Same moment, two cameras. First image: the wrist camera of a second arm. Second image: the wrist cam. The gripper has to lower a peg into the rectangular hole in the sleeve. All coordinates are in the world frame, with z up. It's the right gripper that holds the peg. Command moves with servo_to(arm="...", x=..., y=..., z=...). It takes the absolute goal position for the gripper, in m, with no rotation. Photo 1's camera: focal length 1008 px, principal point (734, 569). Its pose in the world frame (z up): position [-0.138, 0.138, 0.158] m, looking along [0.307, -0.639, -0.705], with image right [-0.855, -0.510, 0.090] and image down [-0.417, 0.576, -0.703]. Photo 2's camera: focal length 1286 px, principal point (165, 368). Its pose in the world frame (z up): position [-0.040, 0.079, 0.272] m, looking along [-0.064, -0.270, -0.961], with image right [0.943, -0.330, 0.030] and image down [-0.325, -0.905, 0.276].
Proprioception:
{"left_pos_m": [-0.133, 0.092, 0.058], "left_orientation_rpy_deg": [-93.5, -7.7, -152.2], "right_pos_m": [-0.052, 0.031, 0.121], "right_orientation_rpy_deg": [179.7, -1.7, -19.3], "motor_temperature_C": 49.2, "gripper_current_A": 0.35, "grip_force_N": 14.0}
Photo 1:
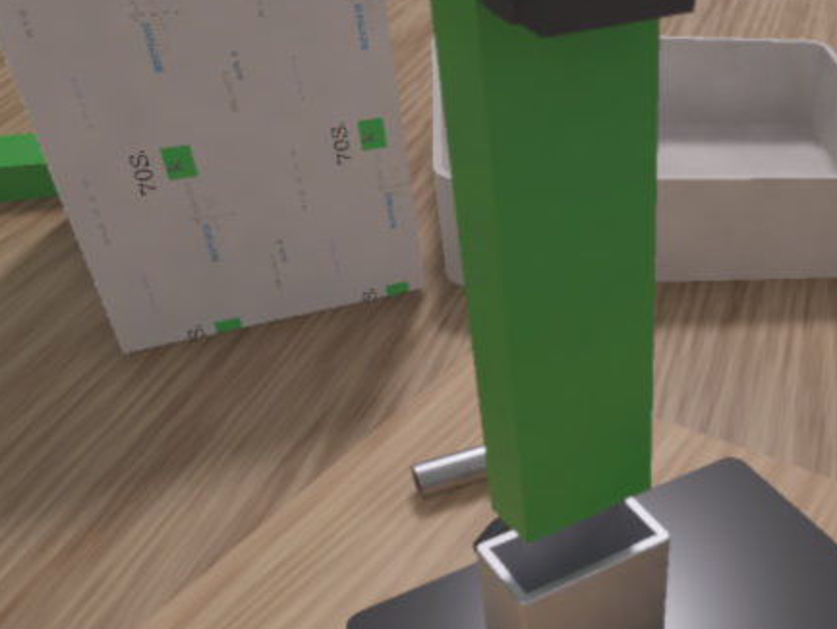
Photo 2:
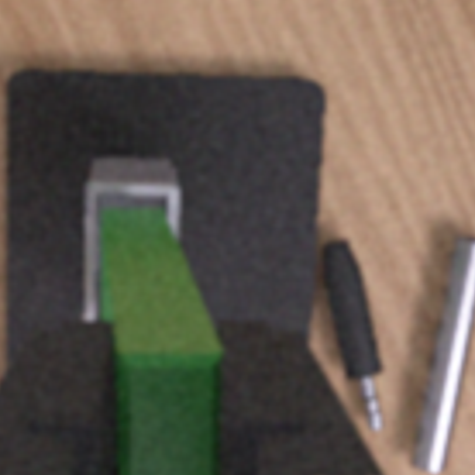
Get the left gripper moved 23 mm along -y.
servo_to(arm="left", x=-0.133, y=0.069, z=0.058)
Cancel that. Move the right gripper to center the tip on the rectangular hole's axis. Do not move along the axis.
servo_to(arm="right", x=-0.052, y=0.031, z=0.121)
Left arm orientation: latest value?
[-93.5, -7.7, -152.2]
